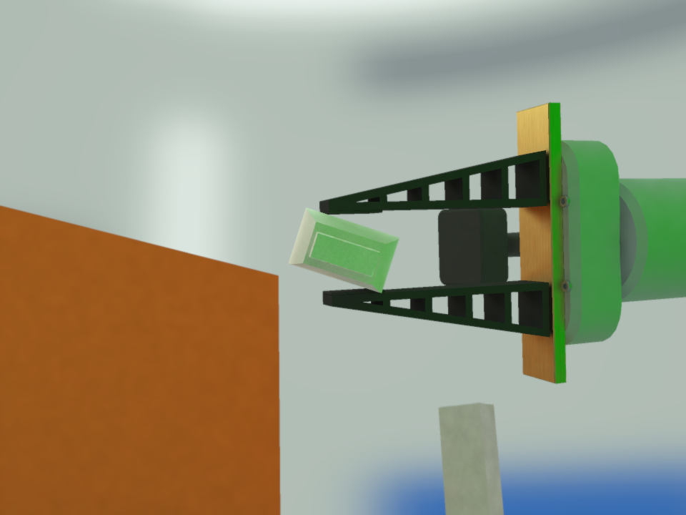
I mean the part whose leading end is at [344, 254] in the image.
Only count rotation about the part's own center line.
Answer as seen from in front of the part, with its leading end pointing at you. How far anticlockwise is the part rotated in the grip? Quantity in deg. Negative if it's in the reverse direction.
-19.6

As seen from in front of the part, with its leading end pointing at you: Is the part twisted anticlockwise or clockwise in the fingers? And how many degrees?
Clockwise, 19.6 degrees
